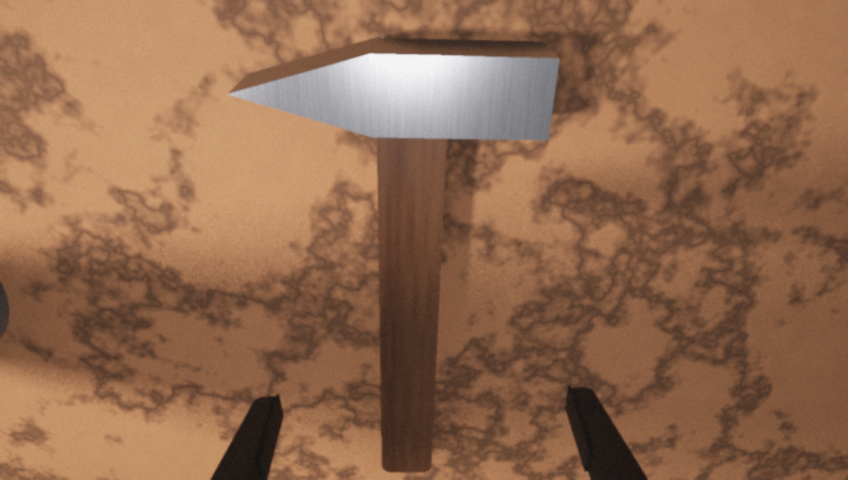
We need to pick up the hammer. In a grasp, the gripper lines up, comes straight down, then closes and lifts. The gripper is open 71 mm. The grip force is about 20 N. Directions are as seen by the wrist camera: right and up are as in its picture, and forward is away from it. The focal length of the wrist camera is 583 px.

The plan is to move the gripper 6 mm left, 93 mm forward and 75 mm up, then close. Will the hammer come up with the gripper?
Yes.
